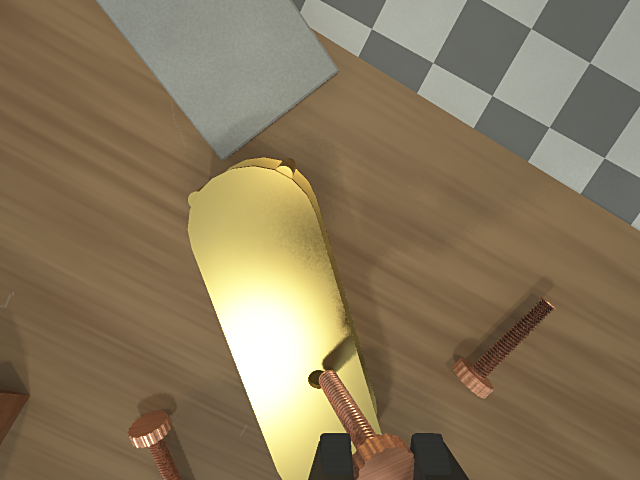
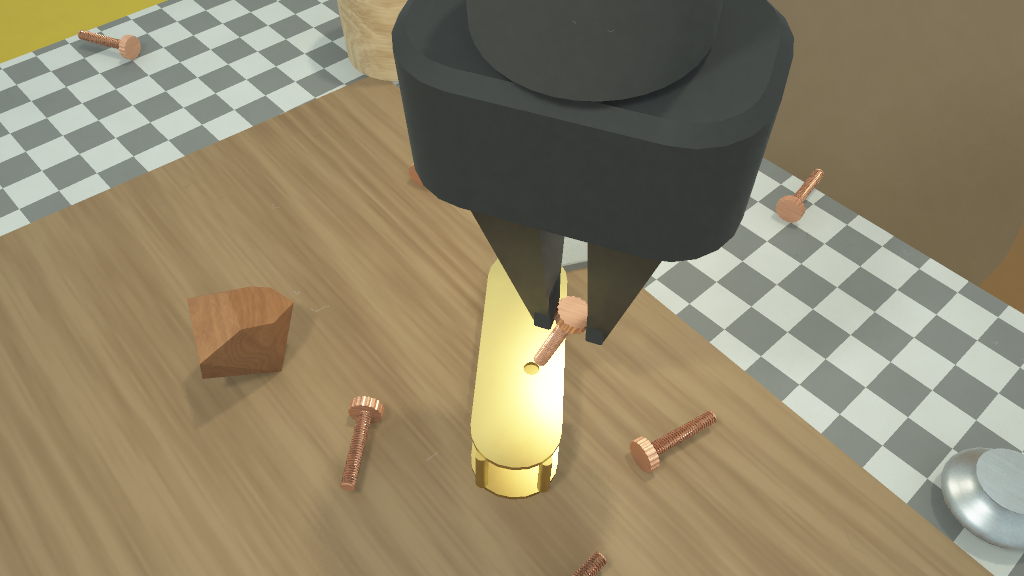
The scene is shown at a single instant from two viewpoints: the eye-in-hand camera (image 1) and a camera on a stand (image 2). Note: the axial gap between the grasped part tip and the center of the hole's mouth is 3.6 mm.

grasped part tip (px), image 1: (327, 378)
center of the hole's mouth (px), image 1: (318, 379)
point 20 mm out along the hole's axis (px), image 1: (318, 424)
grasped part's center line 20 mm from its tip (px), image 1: (354, 422)
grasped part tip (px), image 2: (540, 360)
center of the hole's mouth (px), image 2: (531, 368)
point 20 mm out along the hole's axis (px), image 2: (533, 338)
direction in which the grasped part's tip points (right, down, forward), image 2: [-0.32, 0.54, 0.78]
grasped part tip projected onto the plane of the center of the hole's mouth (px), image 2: (539, 365)
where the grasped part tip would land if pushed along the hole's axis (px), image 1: (327, 371)
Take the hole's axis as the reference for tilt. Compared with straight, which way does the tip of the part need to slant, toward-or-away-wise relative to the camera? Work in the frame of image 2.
Toward the camera
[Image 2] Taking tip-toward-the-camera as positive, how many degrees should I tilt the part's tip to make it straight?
5 degrees
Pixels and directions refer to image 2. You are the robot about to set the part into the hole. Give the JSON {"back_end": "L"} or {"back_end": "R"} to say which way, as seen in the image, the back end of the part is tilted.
{"back_end": "R"}
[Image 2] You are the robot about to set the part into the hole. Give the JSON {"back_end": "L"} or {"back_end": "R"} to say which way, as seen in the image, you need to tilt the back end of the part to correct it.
{"back_end": "L"}
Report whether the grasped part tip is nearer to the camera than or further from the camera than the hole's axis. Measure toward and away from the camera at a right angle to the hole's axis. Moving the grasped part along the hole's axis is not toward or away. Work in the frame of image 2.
further
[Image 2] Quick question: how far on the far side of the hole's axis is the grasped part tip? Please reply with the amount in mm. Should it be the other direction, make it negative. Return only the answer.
1.8
